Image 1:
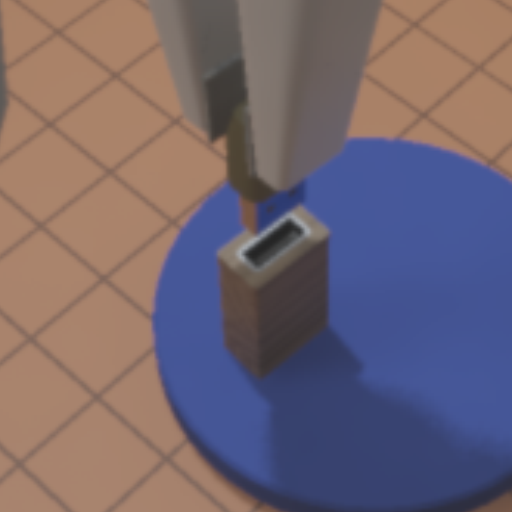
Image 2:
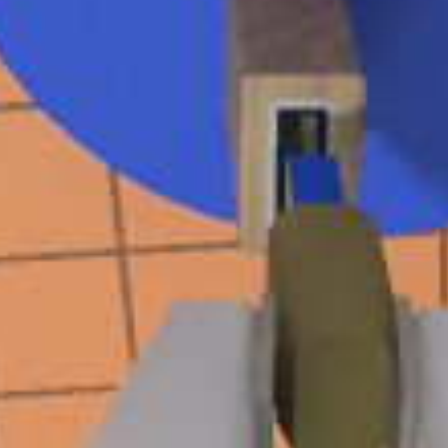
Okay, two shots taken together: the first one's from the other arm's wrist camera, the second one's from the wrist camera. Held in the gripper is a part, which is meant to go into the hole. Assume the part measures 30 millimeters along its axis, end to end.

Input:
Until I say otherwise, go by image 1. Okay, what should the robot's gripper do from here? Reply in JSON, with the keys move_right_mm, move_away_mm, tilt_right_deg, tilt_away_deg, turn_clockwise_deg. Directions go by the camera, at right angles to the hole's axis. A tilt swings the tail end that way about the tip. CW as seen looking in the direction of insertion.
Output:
{"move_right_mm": 0.0, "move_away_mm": 0.0, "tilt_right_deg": 0, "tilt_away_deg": 0, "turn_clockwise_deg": 0}
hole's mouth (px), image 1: (273, 242)
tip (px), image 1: (273, 212)
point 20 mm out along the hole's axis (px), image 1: (272, 174)
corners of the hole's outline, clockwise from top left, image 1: (240, 253), (289, 216), (307, 231), (257, 269)
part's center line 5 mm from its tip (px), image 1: (272, 195)
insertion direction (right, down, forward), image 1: [-0.03, 0.65, 0.76]
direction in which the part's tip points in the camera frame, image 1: [-0.03, 0.65, 0.76]
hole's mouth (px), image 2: (300, 167)
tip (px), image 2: (308, 214)
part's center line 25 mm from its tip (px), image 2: (335, 370)
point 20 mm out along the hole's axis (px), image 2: (319, 277)
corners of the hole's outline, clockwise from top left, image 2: (276, 107), (328, 107), (323, 225), (273, 225)
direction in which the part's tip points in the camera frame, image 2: [-0.11, -0.59, 0.80]
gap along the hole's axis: 9.1 mm
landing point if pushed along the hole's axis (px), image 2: (300, 167)
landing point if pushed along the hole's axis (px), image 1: (273, 242)
